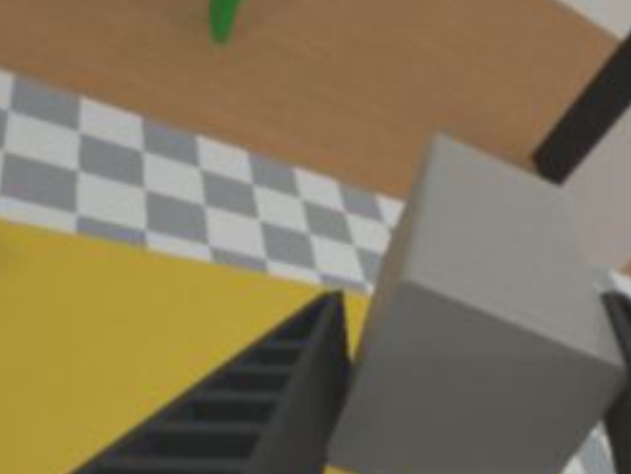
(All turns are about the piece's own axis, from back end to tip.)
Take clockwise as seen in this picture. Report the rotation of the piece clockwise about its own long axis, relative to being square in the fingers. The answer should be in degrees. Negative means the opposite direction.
24
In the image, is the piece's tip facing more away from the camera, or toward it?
Away
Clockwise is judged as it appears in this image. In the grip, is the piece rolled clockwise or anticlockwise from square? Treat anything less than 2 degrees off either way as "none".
Clockwise
